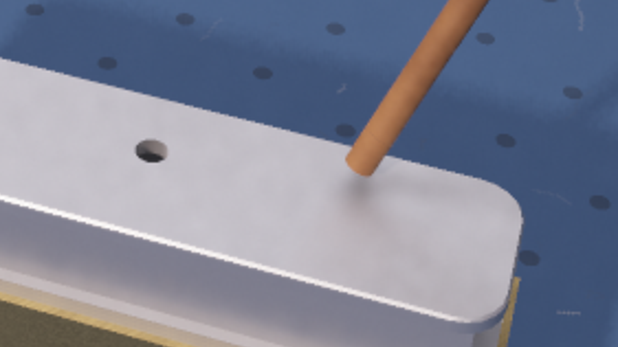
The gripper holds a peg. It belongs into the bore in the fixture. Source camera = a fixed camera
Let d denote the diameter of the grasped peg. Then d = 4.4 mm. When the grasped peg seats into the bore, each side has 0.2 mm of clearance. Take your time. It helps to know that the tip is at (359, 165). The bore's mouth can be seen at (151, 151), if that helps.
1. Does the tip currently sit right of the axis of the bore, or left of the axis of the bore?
Right
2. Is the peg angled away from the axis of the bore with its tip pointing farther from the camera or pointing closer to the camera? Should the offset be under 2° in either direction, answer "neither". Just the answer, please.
Closer
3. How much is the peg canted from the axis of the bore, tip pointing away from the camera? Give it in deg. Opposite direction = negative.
-7
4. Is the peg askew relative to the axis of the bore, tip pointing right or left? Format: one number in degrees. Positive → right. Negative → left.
-21
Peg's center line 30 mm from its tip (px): (466, 3)
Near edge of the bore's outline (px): (149, 162)
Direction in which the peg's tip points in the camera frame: [-0.42, 0.79, 0.45]
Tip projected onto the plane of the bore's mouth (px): (357, 179)
